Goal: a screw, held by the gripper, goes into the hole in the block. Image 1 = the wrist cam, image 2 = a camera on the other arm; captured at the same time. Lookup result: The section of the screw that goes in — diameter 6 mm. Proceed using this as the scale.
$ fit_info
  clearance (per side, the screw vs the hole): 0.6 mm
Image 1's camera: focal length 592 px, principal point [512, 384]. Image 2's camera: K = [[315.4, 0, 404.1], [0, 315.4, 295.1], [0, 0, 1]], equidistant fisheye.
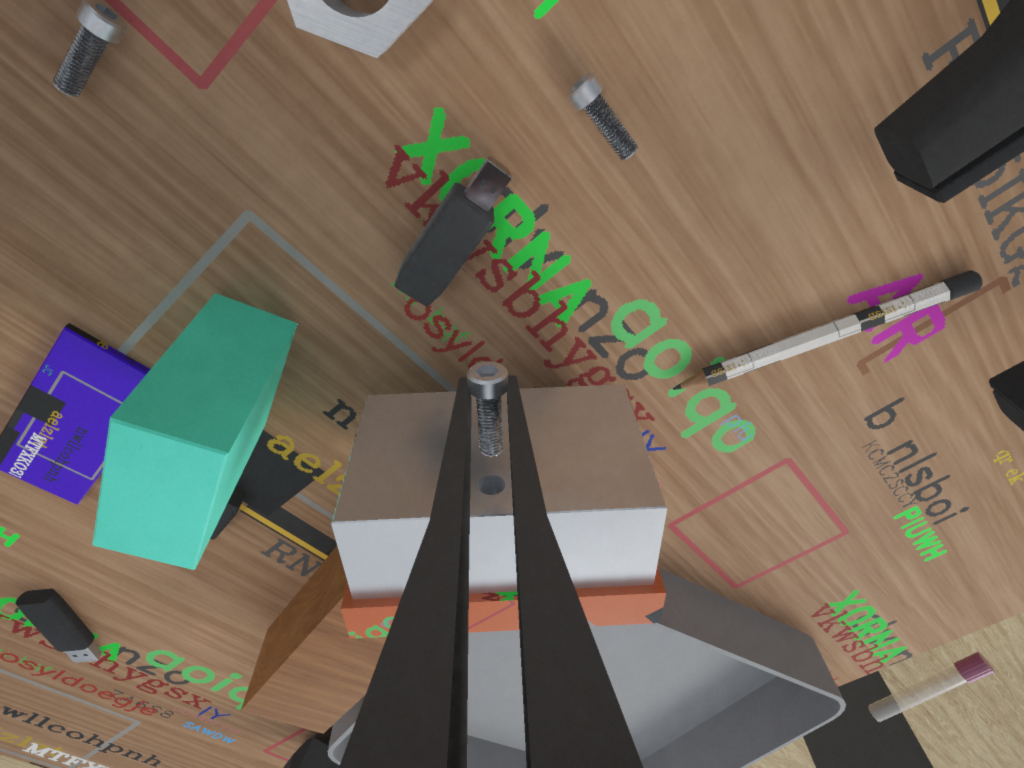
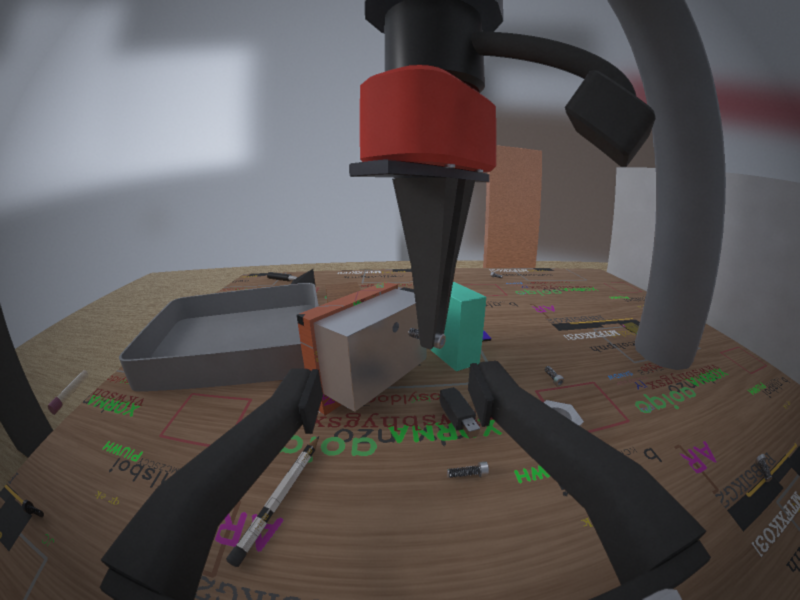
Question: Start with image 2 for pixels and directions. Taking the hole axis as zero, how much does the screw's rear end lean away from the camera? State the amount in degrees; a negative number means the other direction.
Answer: 0
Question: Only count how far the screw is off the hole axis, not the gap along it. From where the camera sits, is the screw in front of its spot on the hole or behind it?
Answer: in front
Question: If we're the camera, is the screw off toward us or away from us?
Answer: toward us
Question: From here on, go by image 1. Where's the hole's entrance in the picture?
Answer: [491, 484]
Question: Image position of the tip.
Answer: [491, 449]
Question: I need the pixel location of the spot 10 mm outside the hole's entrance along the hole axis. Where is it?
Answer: [489, 456]
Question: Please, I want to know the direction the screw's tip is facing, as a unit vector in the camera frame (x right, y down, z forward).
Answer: [0.02, 0.82, 0.57]
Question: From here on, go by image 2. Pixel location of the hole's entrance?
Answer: [395, 327]
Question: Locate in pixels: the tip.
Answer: [410, 332]
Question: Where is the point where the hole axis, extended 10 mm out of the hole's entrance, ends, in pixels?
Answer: [408, 331]
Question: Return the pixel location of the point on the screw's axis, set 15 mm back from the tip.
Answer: [430, 338]
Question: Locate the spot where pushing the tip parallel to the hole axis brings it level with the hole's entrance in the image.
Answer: [395, 327]
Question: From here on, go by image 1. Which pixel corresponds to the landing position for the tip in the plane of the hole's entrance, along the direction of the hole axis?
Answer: [493, 485]
